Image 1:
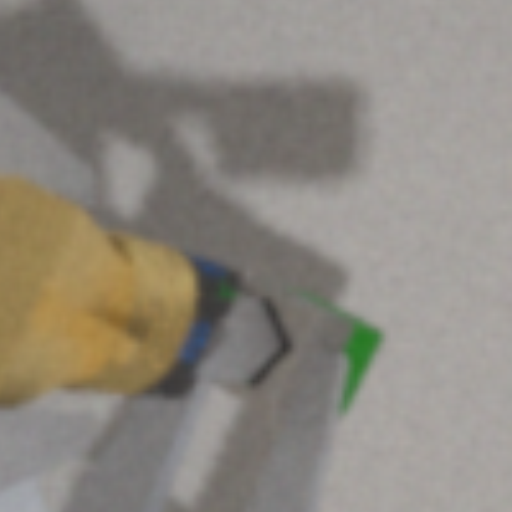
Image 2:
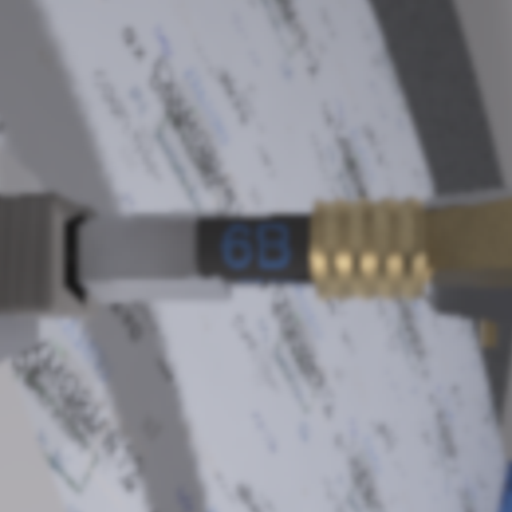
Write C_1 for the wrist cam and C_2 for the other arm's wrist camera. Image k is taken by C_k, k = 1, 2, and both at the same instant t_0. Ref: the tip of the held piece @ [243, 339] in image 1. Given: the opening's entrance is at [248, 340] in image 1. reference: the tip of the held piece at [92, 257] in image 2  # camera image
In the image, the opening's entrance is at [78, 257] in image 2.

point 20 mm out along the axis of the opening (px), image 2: [181, 253]
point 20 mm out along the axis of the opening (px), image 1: [205, 332]
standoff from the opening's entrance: 2.7 mm
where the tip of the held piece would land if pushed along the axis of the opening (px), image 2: [78, 257]
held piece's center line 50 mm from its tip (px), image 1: [117, 316]
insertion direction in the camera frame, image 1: [0.45, 0.01, 0.89]
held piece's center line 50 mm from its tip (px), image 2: [364, 249]
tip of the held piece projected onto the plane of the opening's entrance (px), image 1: [248, 340]
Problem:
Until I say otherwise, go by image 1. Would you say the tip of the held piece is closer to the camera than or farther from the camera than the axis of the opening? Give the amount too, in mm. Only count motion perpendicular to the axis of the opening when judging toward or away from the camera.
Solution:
0.0 mm
